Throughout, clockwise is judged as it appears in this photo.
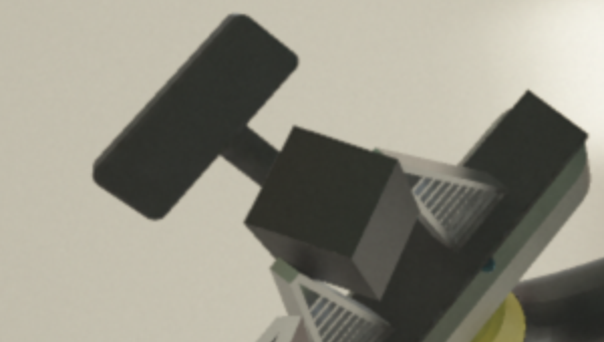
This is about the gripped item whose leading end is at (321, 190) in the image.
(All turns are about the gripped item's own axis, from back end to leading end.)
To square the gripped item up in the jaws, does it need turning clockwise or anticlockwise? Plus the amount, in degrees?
clockwise, 19 degrees
